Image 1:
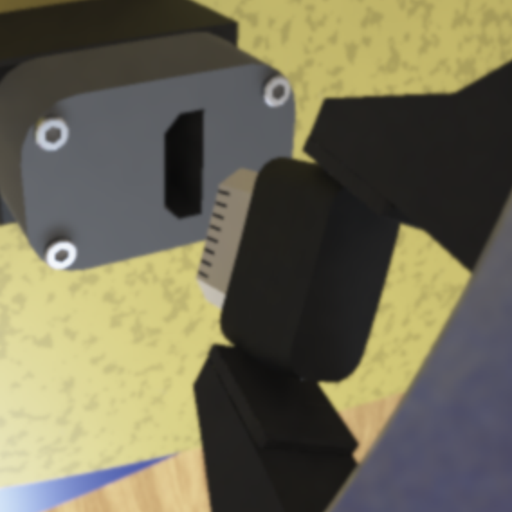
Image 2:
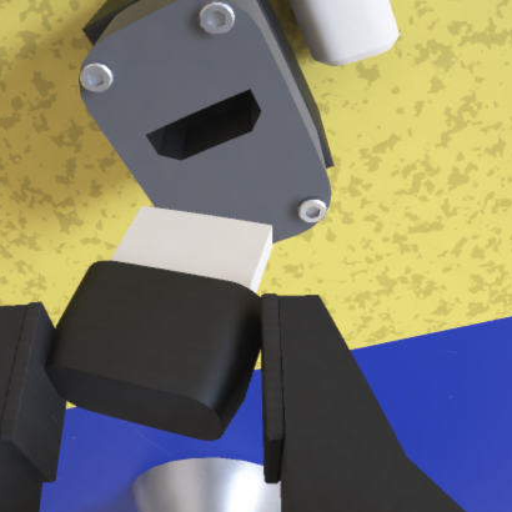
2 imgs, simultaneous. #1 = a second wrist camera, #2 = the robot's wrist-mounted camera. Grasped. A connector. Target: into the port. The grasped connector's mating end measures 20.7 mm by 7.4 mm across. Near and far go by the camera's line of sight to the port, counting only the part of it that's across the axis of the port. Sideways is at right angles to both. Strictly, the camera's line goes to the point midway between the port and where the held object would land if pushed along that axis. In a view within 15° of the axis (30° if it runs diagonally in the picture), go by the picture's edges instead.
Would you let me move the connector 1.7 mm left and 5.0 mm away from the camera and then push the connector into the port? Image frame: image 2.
No. That move goes the wrong way. Tilt the connector's rear end 15° right and 10° towards the camera, pivoting on its tip. Twist it 23° counterclockwise, as seen from its rear end. Move the connector 1.7 mm left and 5.0 mm towards the camera. Then slide it straight in.
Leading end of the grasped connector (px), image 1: (227, 235)
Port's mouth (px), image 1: (183, 167)
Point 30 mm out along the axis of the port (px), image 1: (270, 249)
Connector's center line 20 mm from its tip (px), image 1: (298, 264)
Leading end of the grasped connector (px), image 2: (207, 231)
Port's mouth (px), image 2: (206, 129)
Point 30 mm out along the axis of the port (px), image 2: (196, 221)
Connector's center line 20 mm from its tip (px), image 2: (161, 332)
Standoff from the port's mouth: 25.3 mm
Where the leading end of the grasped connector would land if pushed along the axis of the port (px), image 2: (213, 152)
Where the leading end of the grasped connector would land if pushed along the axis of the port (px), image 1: (158, 167)
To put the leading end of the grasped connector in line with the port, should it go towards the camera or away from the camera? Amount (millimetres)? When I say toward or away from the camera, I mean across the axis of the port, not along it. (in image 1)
4.2 mm away
